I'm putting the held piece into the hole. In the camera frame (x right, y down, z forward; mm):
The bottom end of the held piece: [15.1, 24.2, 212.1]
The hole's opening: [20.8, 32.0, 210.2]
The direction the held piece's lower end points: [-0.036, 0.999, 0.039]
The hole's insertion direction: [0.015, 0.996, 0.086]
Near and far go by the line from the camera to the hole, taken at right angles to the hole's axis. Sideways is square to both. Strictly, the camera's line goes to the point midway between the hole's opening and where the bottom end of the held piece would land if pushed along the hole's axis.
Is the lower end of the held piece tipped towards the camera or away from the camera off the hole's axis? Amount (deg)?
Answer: towards, 2.9°

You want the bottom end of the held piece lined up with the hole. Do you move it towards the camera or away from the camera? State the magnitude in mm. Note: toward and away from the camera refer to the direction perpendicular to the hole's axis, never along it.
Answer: towards, 2 mm

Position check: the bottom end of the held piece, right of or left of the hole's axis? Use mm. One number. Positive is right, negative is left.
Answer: -6

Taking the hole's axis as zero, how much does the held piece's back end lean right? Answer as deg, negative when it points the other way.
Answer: +2.7
